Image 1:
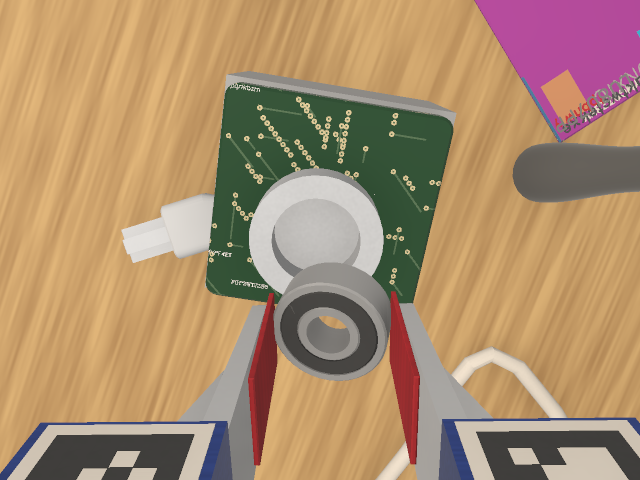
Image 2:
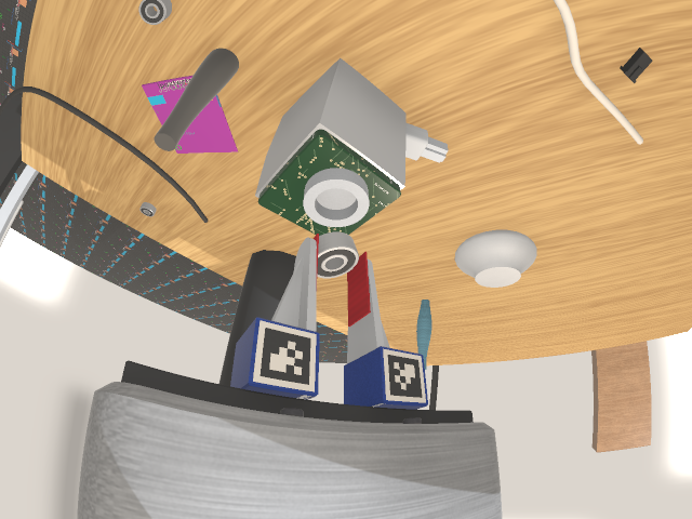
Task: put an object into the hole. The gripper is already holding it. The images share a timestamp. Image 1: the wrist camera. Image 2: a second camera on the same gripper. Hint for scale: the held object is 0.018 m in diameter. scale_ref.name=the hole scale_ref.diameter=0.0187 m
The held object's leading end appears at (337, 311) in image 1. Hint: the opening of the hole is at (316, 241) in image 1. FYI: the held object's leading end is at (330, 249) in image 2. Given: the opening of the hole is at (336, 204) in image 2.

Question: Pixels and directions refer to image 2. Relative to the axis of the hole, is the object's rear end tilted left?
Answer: No

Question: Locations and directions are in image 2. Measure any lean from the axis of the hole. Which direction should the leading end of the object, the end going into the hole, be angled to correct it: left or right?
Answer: right

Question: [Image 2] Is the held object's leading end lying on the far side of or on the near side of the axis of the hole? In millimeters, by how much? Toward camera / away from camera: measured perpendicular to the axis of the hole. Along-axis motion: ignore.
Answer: 4.2 mm to the near side

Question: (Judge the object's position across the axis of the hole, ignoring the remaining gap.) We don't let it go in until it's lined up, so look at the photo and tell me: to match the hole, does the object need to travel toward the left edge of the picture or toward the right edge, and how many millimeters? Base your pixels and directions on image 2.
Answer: Toward the right edge, 2.2 mm

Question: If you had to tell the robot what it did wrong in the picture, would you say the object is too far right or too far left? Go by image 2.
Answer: I'd say it's too far left.
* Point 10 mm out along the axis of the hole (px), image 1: (314, 258)
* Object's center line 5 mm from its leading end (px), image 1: (330, 328)
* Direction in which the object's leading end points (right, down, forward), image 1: [0.23, -0.43, 0.87]
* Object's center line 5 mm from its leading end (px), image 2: (333, 259)
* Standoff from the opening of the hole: 27.8 mm
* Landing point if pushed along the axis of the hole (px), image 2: (331, 197)
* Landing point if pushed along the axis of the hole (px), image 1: (335, 253)

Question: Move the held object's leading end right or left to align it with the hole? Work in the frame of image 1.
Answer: Left
